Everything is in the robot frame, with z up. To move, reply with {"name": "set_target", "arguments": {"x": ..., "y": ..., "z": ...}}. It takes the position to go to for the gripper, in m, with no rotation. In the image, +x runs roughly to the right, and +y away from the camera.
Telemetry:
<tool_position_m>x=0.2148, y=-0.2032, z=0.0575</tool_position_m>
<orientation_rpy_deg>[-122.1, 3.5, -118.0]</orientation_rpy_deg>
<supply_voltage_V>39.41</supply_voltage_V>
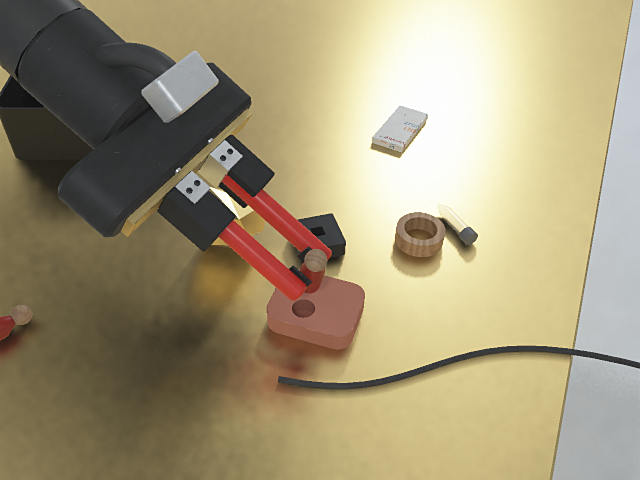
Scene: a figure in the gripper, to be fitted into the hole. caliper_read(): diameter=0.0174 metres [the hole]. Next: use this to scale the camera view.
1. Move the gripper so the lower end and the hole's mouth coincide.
{"name": "set_target", "arguments": {"x": 0.2111, "y": -0.2015, "z": 0.0269}}

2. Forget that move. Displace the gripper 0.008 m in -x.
{"name": "set_target", "arguments": {"x": 0.2068, "y": -0.2032, "z": 0.0575}}
